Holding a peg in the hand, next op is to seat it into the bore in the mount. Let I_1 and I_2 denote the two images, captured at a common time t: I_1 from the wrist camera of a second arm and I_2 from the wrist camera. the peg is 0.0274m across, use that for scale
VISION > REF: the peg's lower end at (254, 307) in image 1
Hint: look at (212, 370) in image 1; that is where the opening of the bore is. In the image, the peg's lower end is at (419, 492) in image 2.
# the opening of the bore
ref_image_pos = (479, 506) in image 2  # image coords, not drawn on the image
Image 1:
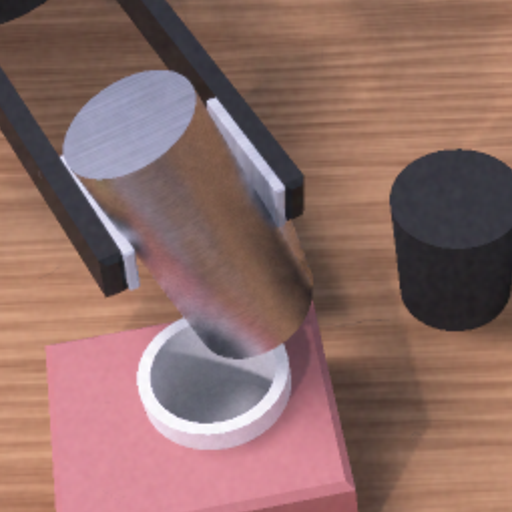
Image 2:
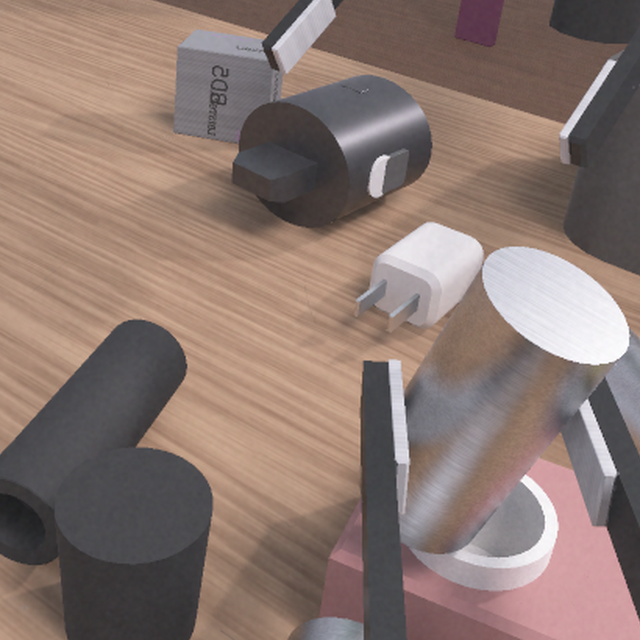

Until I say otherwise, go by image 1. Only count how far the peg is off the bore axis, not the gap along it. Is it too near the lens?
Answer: No

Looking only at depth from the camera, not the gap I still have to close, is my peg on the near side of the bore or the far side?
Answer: It's on the far side.

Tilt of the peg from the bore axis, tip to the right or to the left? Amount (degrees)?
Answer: Right, 16°

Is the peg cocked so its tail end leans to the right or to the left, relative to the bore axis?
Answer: Left

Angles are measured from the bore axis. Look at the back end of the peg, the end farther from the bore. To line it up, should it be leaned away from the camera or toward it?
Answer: Toward it
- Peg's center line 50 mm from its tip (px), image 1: (148, 151)
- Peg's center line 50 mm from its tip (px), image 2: (534, 332)
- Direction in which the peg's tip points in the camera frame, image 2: [-0.32, 0.75, 0.58]
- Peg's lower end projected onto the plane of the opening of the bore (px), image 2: (414, 515)
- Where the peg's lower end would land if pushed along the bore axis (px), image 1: (258, 325)

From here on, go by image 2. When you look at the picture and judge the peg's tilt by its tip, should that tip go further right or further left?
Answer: The tip should go further right.

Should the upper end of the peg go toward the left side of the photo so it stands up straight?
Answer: Yes
